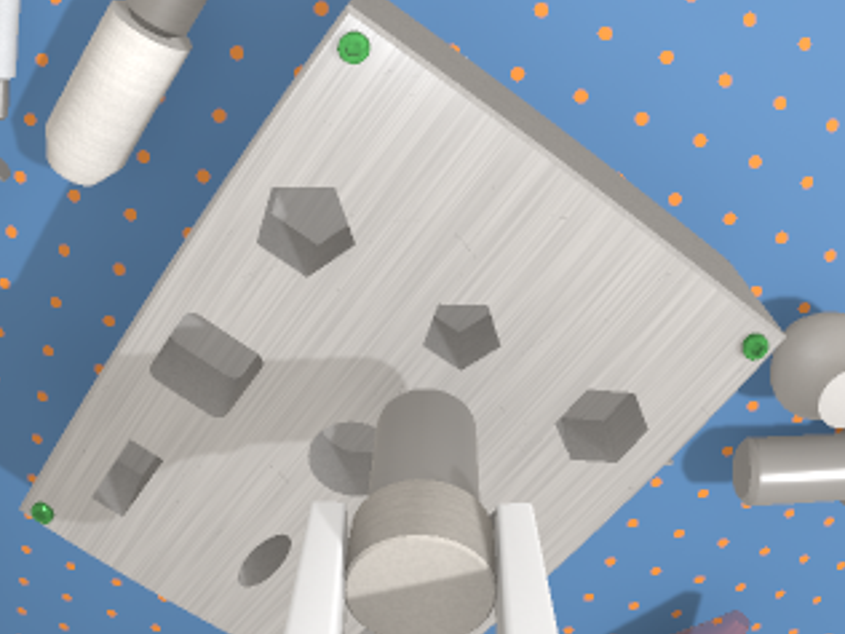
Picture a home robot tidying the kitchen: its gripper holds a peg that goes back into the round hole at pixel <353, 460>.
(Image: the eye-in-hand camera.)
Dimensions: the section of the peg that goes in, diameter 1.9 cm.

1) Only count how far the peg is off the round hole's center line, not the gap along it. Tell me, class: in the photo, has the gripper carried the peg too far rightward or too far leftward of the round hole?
It has carried it too far rightward.

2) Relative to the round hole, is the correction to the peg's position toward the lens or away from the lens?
Away from the lens
